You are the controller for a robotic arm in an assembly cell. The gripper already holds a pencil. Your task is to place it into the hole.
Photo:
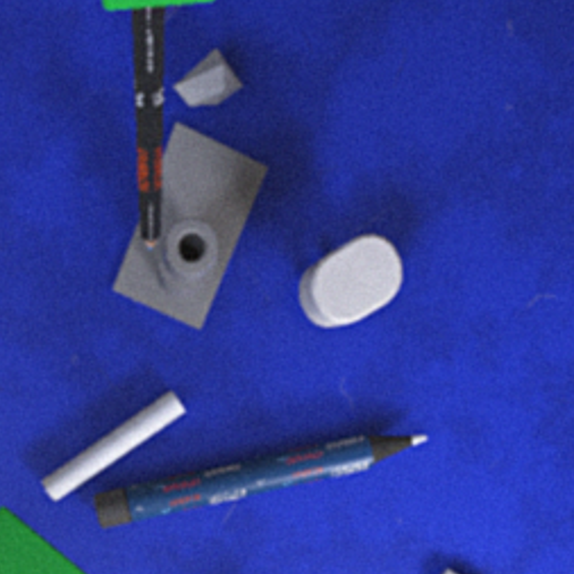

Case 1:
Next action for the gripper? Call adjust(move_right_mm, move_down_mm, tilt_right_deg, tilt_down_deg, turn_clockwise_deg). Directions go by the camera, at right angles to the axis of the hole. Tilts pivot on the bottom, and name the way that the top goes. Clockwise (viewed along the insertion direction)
adjust(13.7, -1.4, 1, 17, 0)

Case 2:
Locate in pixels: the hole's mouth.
(191, 246)

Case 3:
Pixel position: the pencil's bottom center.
(150, 248)

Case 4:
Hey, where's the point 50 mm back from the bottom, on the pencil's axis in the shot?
(149, 156)

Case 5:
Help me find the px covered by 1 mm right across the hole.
3.0

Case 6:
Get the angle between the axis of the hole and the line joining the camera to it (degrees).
9°

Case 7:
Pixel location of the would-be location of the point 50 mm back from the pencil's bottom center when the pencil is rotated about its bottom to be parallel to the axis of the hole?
(152, 219)

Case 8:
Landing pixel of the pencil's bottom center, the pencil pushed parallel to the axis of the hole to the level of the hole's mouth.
(150, 250)
